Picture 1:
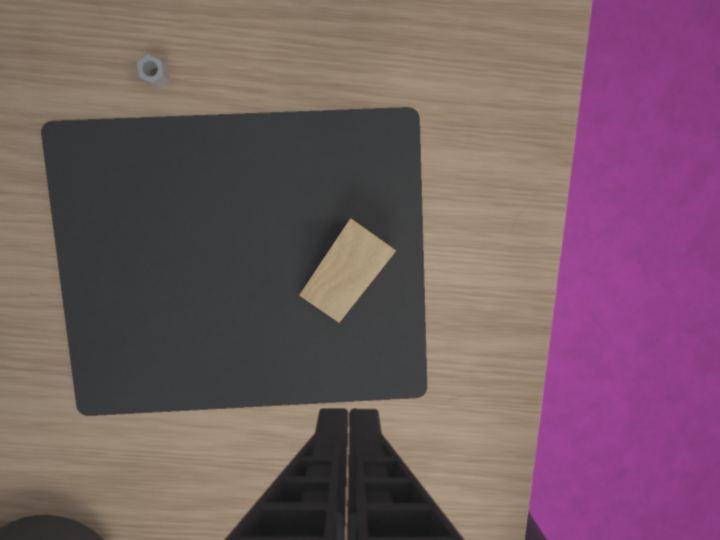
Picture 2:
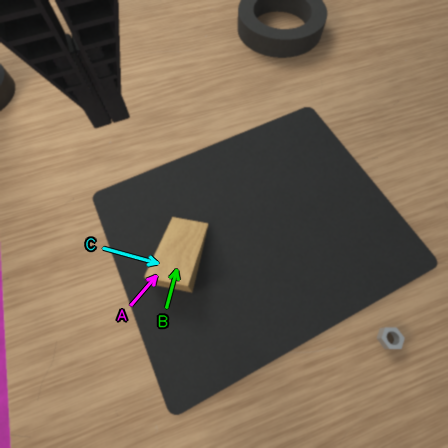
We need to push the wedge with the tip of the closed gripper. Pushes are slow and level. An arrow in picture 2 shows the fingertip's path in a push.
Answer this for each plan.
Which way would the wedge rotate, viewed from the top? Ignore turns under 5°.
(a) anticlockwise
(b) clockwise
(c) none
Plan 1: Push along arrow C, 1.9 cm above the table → a
